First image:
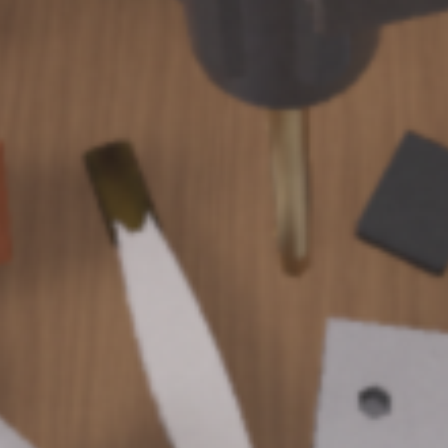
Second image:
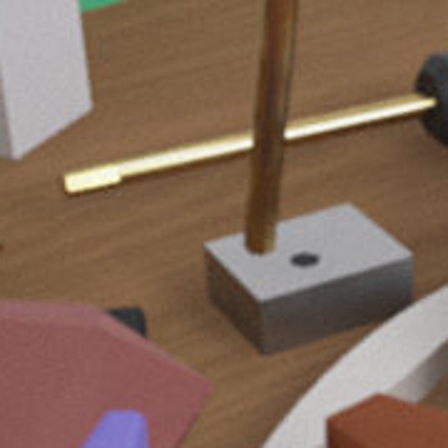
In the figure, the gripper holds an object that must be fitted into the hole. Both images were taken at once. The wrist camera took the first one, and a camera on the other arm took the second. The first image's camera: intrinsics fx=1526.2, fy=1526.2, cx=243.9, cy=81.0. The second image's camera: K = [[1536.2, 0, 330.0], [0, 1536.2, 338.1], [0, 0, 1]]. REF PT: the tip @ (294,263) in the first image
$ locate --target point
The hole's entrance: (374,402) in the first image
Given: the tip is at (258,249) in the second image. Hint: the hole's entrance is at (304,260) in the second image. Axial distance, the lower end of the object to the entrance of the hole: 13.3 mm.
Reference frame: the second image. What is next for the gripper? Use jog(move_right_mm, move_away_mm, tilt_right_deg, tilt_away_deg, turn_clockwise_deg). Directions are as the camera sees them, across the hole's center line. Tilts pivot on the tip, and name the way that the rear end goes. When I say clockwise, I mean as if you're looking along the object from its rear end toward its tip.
jog(7.3, 19.6, -8, 0, 23)
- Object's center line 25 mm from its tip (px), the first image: (292,206)
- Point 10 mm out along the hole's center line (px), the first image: (382,379)
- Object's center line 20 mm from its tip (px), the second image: (269,131)
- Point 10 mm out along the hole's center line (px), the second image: (302,207)
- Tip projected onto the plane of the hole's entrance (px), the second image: (263,322)
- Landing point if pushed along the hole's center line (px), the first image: (289,298)
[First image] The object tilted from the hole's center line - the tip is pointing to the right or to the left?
Right
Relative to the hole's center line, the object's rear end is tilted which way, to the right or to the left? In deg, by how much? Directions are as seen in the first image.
3° left
